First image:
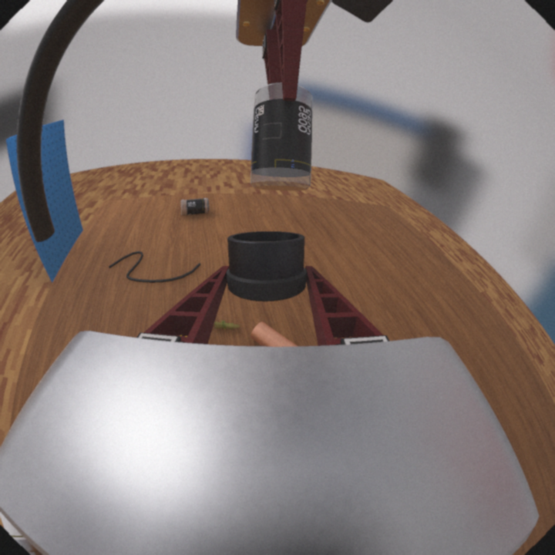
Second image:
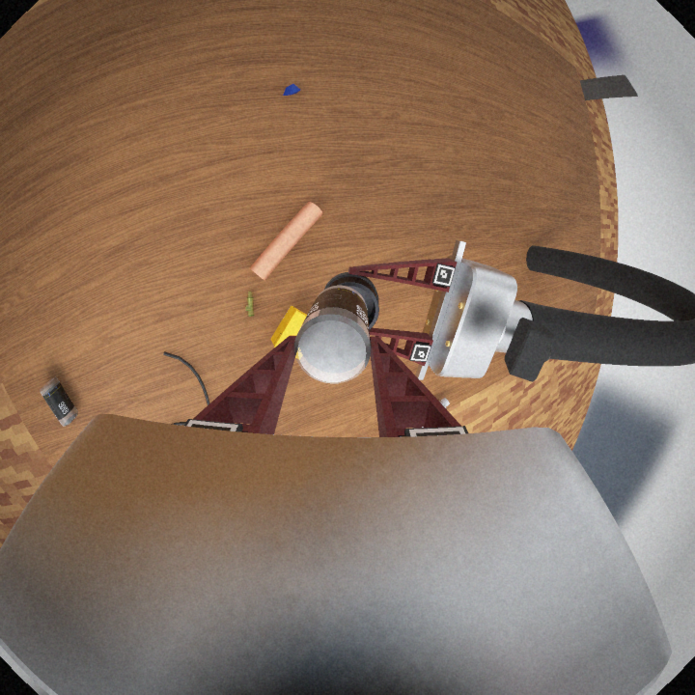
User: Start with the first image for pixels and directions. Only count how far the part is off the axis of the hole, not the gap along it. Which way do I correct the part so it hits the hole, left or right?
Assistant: left

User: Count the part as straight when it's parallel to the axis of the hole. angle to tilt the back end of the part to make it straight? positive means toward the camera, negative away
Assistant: +2°

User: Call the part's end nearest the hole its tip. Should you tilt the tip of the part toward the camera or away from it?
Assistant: away

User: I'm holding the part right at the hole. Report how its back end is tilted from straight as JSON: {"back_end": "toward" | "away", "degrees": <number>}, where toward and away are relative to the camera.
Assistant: {"back_end": "away", "degrees": 2}

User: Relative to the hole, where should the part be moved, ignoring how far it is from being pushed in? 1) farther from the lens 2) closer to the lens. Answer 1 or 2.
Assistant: 2

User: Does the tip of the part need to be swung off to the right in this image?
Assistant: Yes.

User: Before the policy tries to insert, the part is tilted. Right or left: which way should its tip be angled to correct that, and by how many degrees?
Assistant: Right, 2 degrees
